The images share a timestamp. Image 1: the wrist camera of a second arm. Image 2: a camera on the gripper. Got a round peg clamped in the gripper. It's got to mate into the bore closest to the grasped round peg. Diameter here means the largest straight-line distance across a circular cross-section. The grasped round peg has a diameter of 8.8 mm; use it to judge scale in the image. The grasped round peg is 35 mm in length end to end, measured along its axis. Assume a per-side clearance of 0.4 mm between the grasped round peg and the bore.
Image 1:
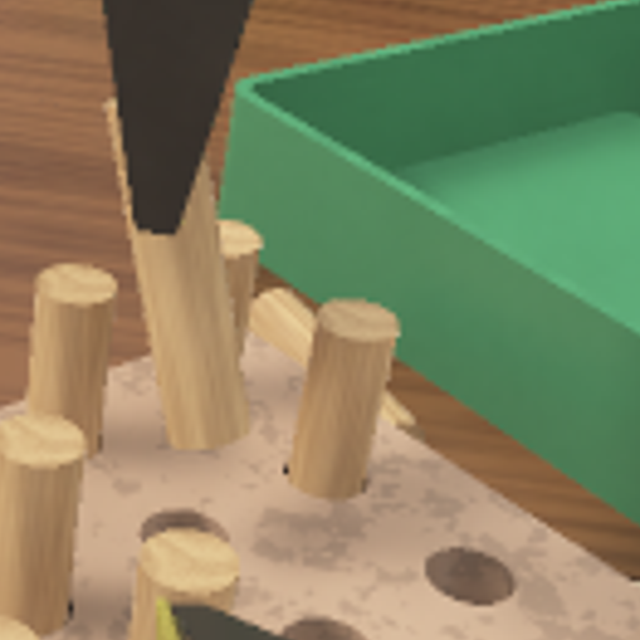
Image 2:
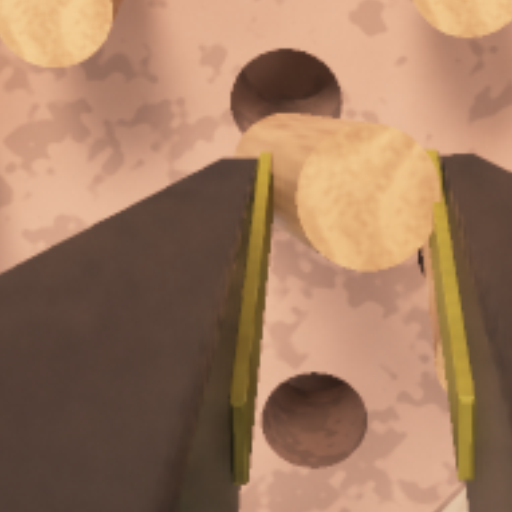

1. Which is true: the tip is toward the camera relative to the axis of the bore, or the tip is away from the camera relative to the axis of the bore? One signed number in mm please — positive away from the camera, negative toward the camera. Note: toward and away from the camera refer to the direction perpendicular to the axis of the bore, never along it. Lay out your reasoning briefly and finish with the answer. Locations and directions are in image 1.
Image 1: tip at [209, 433], bore at [184, 536]
Image 2: tip at [287, 168], bore at [286, 102]
Let g be the gap along the axis, d the offset away from image 1's camera, and s the offset to the right in image 1
s ≈ 0.9 mm
In image 1 it looks 11.0 mm out along the axis: 0.8 g + 0.6 d = 11.0
In image 2 it looks 0.5 mm across the axis (right is positive): 0.99 d + 0.14 s = 0.5
Solving: g = 13.5 mm, d = 0.4 mm
So: 0.4
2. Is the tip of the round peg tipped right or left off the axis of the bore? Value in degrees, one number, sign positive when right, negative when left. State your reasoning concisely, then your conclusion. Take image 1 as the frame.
Tip at [209, 433]
20 mm back along its center line: [177, 247]
If it were straight, that would be at [236, 262]
The difference has a component of 60.9 px left
At about 10.26 px/mm, that's 60.9 / 10.26 = 5.9 mm
Its back end leans asin(5.9 / 20) = 17° that way, so its tip points right
So: 17
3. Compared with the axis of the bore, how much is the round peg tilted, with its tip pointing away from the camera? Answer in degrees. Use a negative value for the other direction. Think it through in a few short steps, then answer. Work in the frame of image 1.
If it were straight, the round peg would be seen about 56° from end-on
It's seen about 68° from end-on
Its back end leans 68 - 56 = 12° away from the camera, so its tip points toward the camera
So: -12
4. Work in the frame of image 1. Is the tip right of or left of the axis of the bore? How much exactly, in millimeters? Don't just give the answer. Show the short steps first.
Tip at [209, 433], bore at [184, 536]
Gap along the axis ≈ 13.5 mm
Pushed straight in, it lands at [193, 535]
Its miss has a component of 8.9 px right
Scale that way ≈ 9.33 px/mm
Offset = 8.9 / 9.33 = 1.0 mm
So: right, 1.0 mm
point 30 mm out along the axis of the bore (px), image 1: [221, 294]
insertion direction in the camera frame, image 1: [-0.07, 0.81, 0.58]
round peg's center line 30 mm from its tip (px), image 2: [353, 191]
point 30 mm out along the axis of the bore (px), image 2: [274, 240]
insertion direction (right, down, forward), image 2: [-0.02, -0.27, 0.96]
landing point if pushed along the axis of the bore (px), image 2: [291, 112]
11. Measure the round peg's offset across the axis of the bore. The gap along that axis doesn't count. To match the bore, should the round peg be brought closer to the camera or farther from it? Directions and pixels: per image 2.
Closer
